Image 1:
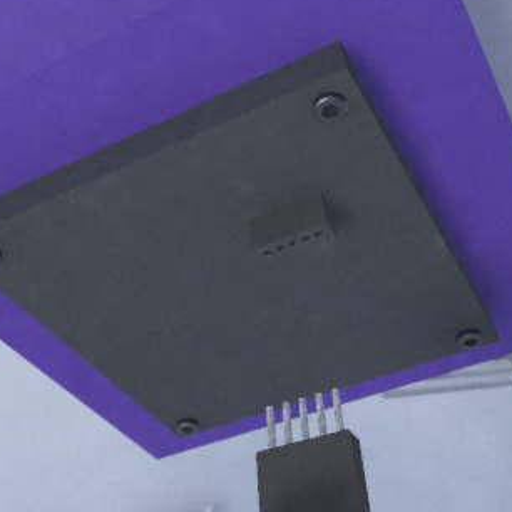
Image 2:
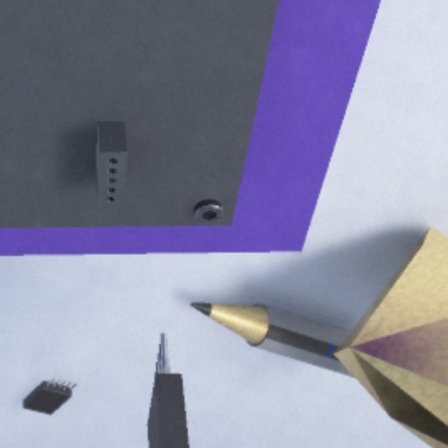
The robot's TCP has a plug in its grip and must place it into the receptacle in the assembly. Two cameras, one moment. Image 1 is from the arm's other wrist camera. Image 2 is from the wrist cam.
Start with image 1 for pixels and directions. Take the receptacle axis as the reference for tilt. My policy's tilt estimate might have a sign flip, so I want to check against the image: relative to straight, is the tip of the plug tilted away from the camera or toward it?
The tip is tilted toward the camera.
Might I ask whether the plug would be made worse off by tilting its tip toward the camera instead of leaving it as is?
Yes
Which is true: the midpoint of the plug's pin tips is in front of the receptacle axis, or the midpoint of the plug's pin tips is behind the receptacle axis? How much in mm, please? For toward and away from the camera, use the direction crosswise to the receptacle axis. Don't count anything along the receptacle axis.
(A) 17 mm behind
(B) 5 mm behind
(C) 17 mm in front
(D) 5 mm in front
D
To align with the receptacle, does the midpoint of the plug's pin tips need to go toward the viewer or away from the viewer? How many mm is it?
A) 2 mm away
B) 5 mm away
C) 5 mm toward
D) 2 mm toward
B
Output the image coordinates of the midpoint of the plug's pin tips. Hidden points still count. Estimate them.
(302, 399)
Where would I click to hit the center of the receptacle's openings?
(293, 244)
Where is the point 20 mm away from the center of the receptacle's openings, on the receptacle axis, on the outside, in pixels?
(306, 341)
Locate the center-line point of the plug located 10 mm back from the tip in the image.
(309, 471)
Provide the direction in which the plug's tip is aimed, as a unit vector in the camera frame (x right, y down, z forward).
[-0.01, -0.66, 0.75]
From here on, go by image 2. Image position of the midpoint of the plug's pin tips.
(160, 354)
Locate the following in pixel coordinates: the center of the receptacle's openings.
(111, 181)
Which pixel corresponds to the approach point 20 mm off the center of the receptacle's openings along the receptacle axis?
(118, 279)
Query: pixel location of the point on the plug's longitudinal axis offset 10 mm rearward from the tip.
(165, 424)
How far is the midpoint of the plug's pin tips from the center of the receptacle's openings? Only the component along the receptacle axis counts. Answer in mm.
32 mm
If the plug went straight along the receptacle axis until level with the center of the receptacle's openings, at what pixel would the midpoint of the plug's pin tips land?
(141, 181)
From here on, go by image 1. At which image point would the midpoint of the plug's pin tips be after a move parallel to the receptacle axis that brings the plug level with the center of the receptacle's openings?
(281, 226)
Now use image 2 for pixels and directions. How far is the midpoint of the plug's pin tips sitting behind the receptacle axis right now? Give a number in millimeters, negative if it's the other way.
1
